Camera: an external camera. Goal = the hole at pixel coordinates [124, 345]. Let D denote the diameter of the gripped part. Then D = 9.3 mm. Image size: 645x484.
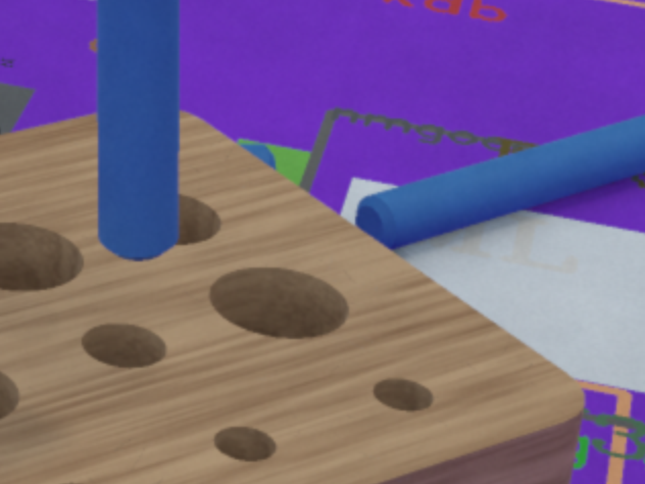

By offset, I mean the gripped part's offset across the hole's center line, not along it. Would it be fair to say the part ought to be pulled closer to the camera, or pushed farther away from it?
pushed
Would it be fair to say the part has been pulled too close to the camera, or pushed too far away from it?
pulled
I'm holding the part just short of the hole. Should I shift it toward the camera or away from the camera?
I should shift it away from the camera.
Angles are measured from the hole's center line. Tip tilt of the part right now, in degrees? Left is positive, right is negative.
-5.7°
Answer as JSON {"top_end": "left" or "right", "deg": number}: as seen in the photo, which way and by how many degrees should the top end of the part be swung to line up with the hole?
{"top_end": "right", "deg": 5.7}
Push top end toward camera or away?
away
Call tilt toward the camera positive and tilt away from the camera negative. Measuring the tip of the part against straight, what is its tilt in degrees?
-3.8°
